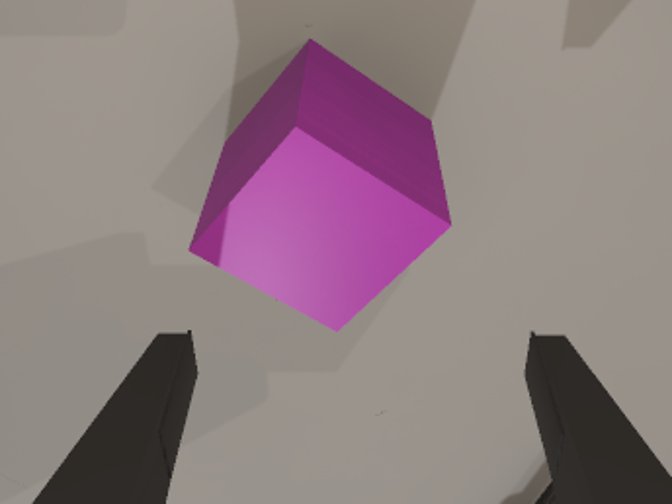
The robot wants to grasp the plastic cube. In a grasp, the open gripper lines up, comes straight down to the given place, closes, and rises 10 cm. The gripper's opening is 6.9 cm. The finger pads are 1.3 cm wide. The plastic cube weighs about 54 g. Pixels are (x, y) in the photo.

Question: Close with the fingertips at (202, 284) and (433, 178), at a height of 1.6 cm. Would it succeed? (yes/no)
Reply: no
